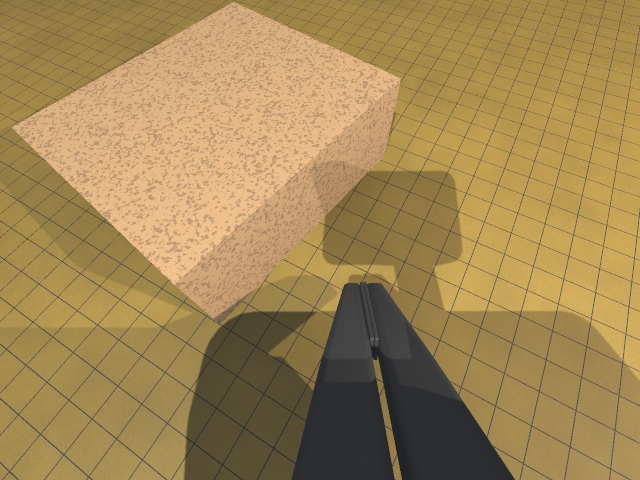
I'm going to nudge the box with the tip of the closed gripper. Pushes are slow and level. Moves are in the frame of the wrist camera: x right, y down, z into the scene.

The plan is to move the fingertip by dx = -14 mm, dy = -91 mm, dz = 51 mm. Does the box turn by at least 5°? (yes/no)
yes

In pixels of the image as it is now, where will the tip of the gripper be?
[324, 109]

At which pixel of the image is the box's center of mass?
[227, 143]
